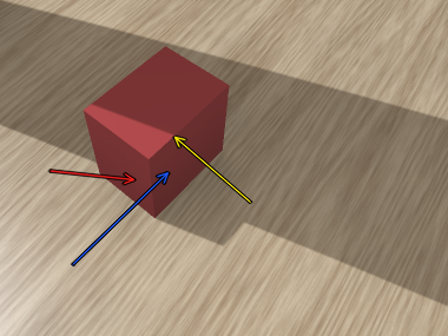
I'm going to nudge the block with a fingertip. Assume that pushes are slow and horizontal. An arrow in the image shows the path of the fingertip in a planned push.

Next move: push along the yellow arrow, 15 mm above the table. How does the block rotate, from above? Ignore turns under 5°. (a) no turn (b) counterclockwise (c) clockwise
b
